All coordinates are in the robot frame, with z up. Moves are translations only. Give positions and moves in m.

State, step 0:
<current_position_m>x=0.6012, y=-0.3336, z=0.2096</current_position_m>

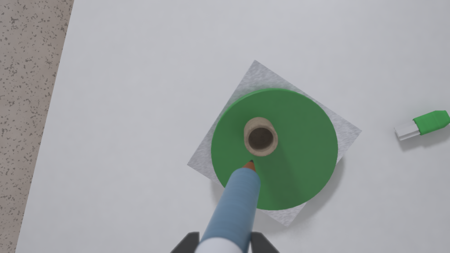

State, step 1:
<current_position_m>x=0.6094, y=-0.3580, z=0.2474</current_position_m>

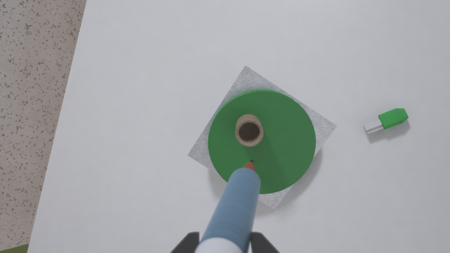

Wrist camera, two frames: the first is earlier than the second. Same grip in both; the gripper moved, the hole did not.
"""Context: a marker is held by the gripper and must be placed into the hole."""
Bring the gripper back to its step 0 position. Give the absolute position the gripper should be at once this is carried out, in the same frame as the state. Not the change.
x=0.6012, y=-0.3336, z=0.2096
